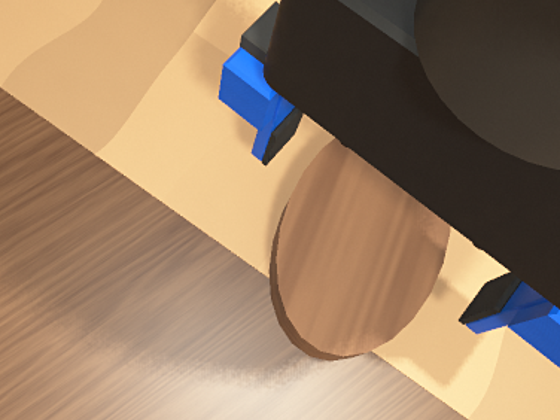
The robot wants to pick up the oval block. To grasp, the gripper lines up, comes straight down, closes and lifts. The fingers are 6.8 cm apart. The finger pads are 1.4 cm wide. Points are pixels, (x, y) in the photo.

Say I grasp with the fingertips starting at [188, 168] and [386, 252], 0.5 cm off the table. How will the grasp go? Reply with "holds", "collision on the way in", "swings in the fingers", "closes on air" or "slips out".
collision on the way in
